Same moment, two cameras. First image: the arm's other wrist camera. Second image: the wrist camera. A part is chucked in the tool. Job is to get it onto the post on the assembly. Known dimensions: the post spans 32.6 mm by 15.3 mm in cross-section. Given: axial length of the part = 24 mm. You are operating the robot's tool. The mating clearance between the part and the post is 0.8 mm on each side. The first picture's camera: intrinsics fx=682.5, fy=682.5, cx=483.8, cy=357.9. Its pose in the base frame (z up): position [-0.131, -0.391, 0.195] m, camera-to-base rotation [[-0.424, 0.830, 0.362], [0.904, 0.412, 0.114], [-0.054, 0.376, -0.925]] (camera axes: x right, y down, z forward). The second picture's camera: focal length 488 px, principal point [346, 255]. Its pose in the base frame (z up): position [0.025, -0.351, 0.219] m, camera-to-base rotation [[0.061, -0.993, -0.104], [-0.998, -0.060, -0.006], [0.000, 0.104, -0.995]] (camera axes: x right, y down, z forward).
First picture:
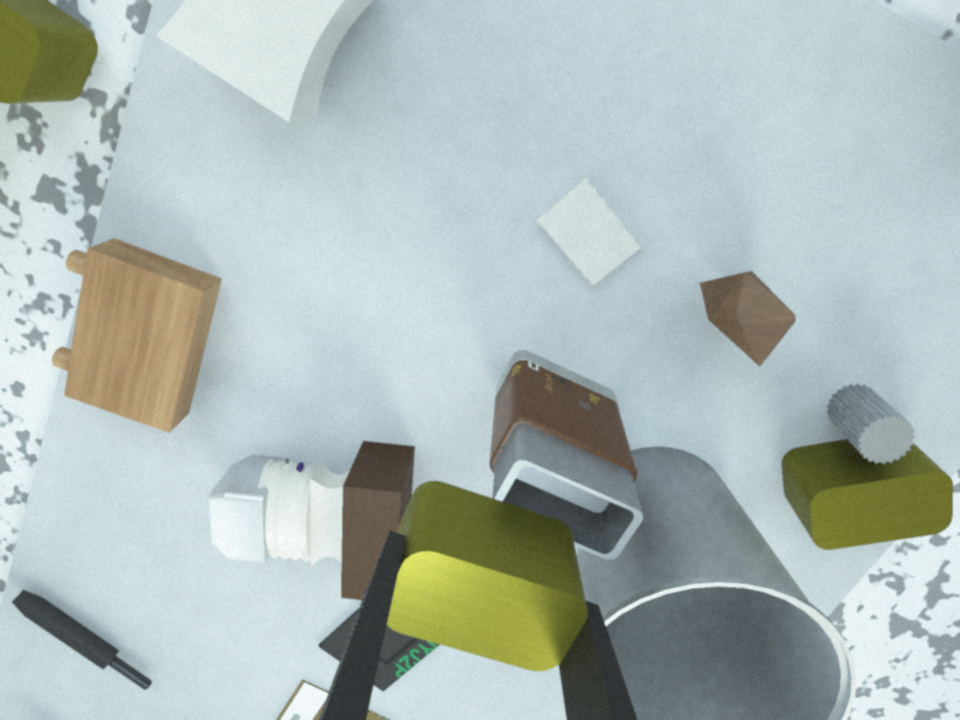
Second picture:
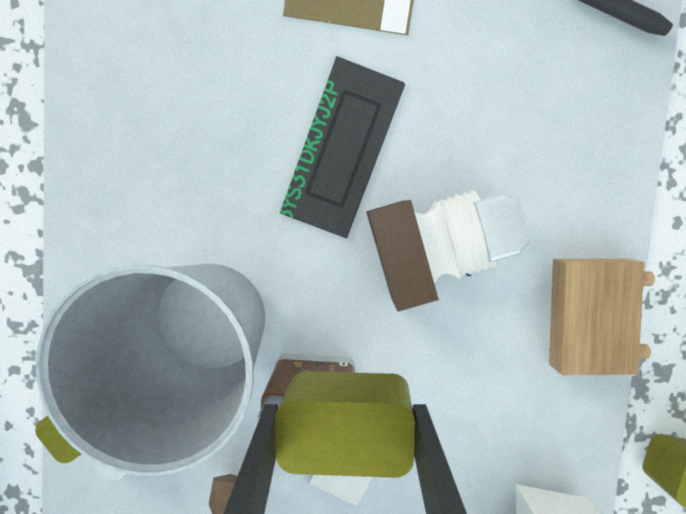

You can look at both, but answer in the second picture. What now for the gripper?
Tilt the part's back end 4° right, pivoting on its leading end. Roll it 3° clockwise, as seen from its back end. Shift the part 13.8 mm left and 14.5 mm away from the camera. Then guide it straight on.
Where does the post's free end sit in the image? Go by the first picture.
[567, 511]
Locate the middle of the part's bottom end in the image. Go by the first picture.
[484, 536]
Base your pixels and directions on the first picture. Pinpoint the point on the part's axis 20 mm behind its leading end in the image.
[485, 598]
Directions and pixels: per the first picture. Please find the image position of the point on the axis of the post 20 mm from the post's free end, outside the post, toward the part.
[573, 569]
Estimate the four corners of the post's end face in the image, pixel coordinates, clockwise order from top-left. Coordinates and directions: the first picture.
[517, 457], [647, 513], [613, 562], [488, 508]
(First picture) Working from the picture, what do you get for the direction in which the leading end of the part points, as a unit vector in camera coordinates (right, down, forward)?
[-0.01, -0.40, 0.92]
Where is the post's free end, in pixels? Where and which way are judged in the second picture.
[303, 440]
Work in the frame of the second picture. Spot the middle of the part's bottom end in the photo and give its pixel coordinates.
[349, 403]
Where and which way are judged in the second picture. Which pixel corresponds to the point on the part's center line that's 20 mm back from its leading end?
[345, 432]
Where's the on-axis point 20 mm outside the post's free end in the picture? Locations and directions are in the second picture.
[298, 473]
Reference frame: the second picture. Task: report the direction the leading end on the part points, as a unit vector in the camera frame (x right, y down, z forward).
[0.06, -0.11, 0.99]
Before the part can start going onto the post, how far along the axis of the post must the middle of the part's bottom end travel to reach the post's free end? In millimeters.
1.4 mm
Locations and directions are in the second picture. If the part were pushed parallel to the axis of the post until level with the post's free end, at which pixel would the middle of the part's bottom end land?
[349, 402]
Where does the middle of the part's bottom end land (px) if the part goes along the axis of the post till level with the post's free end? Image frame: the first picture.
[484, 533]
